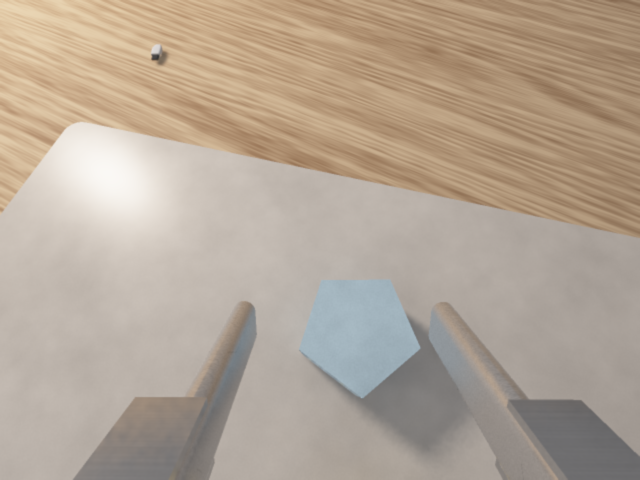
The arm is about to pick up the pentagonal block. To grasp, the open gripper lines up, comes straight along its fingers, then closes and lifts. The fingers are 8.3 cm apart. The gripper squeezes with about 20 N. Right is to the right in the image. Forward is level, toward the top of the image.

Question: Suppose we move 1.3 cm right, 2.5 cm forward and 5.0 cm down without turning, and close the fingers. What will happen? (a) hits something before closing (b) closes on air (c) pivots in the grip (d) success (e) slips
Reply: b

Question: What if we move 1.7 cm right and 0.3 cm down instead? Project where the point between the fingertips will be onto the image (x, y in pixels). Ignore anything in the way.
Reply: (377, 322)

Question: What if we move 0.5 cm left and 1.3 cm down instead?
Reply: (330, 325)

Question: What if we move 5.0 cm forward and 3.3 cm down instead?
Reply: (337, 250)

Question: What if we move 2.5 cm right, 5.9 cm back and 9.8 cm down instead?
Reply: (372, 432)

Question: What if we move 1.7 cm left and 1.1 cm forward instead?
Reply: (307, 298)

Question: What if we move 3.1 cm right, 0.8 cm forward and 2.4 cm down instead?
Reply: (393, 314)

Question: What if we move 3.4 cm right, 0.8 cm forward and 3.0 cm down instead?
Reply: (397, 315)
